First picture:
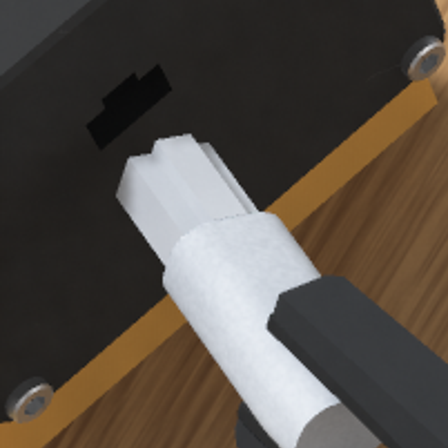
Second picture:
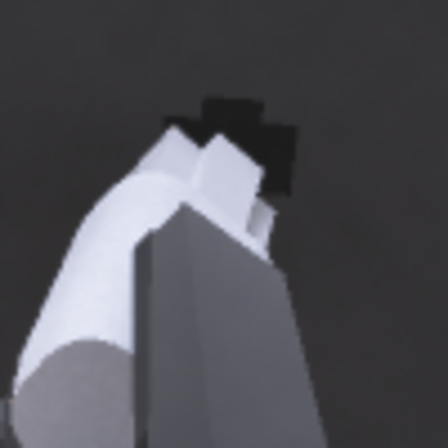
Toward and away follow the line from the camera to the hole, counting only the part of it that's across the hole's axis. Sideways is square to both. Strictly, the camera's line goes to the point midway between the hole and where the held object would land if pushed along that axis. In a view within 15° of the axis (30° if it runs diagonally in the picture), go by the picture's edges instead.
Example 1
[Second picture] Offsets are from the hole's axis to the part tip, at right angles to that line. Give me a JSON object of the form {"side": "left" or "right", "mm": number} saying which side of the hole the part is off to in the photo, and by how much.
{"side": "left", "mm": 2.6}
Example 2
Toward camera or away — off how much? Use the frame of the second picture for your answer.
1.4 mm toward the camera.
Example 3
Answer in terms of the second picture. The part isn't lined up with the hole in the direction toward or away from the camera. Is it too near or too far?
Too near
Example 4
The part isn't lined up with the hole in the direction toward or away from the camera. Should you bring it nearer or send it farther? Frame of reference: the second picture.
Farther
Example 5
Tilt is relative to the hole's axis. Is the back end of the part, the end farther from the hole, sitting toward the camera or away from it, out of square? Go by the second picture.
Toward the camera
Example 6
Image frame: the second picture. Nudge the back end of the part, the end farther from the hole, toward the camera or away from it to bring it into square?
Away from it
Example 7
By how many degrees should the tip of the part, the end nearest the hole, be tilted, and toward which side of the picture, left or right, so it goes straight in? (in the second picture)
8° to the left
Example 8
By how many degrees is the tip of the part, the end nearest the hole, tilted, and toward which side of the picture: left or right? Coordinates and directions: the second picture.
8° to the right
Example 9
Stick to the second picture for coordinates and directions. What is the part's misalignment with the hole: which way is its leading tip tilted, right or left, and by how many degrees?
Right, 8 degrees
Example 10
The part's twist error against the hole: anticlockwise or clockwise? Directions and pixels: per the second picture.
The twist error is clockwise.
